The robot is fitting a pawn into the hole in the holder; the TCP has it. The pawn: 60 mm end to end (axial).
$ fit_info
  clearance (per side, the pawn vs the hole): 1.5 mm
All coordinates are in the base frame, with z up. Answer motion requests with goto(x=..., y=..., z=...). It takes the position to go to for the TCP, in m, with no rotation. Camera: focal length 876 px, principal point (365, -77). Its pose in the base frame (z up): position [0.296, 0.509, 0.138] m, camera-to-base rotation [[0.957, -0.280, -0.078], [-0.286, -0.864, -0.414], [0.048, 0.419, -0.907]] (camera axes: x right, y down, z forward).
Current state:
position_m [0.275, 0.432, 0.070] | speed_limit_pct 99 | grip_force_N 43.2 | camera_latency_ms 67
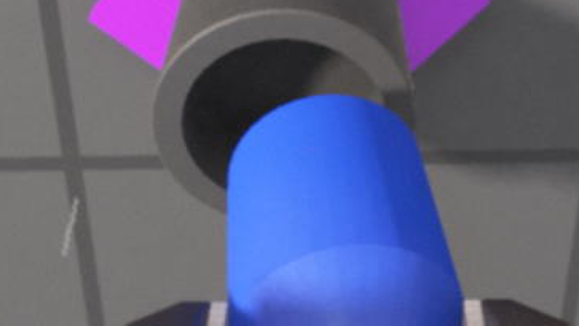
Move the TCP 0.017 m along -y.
goto(x=0.275, y=0.415, z=0.070)
